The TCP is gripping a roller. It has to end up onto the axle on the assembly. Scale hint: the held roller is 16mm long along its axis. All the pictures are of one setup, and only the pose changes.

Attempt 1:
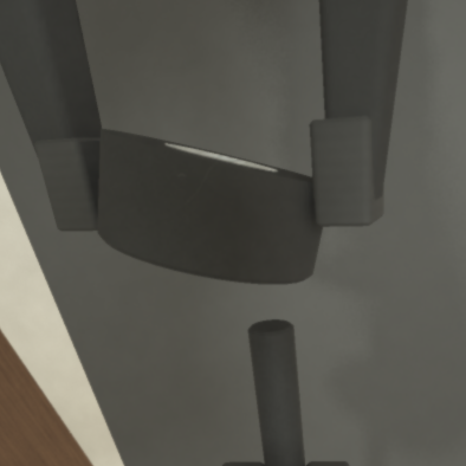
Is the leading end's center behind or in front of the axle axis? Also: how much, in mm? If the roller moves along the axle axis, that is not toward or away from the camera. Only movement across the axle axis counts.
7.3 mm behind
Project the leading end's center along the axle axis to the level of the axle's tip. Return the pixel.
(220, 319)

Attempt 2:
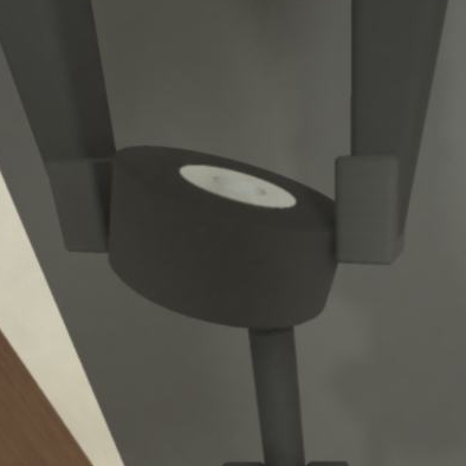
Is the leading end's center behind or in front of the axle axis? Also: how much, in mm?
3.1 mm behind
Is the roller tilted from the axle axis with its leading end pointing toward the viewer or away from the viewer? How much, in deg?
11 degrees away
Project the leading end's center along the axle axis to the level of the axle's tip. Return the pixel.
(229, 324)

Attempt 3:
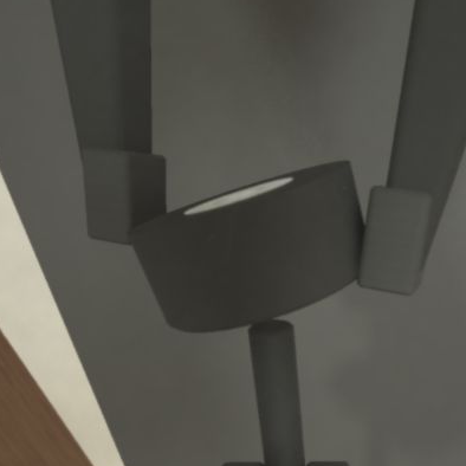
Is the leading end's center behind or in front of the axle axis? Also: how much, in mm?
1.2 mm behind
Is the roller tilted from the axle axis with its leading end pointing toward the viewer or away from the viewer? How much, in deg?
1 degree away
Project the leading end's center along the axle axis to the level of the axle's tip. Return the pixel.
(273, 323)

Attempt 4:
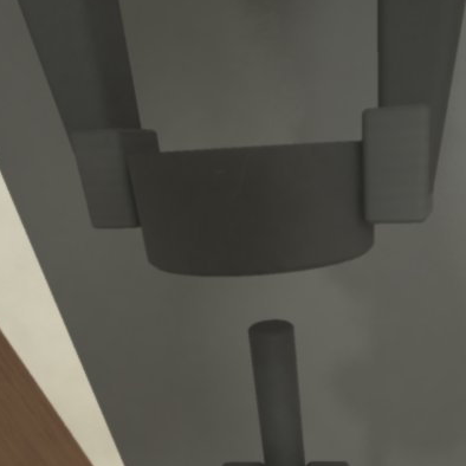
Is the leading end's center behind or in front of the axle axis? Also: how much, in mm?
0.0 mm
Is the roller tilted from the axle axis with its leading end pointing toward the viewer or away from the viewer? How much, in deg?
0 degrees
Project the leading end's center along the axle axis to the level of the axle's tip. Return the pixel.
(270, 325)

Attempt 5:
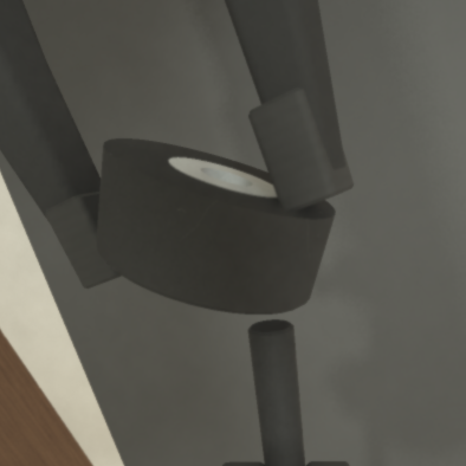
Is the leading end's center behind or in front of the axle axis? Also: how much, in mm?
6.0 mm behind
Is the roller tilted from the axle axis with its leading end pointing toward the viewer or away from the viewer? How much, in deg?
8 degrees away
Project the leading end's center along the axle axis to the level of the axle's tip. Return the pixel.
(217, 321)

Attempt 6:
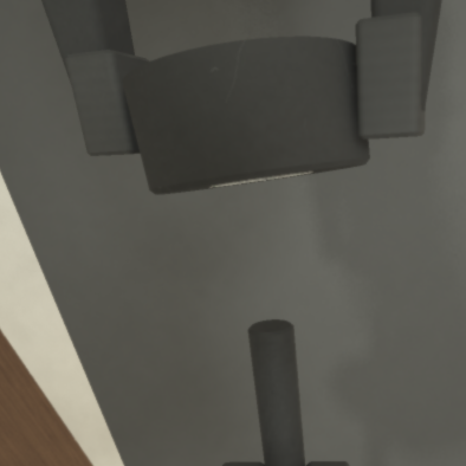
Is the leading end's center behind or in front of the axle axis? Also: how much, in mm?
7.2 mm behind
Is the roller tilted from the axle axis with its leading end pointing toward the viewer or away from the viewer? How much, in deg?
4 degrees toward
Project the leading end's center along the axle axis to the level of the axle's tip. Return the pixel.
(275, 314)

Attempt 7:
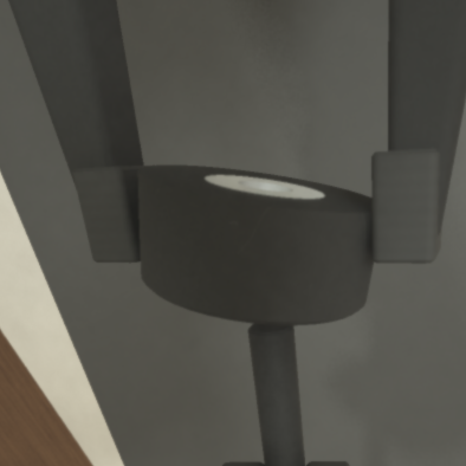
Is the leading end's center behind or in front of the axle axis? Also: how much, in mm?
1.7 mm in front
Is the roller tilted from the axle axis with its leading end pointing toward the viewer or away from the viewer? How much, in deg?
4 degrees away
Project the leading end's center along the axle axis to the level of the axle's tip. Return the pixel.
(262, 329)

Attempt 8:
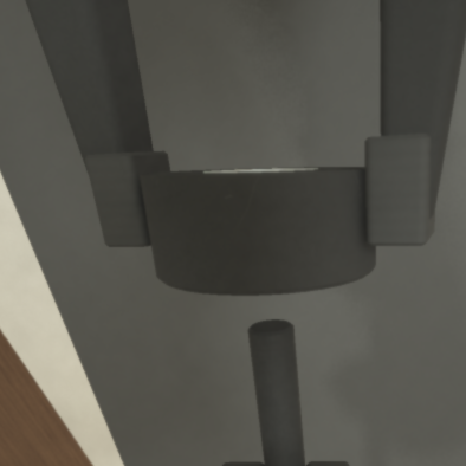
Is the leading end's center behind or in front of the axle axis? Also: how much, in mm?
1.5 mm behind
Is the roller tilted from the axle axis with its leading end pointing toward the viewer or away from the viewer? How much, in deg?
0 degrees
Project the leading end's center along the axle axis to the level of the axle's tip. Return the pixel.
(273, 323)
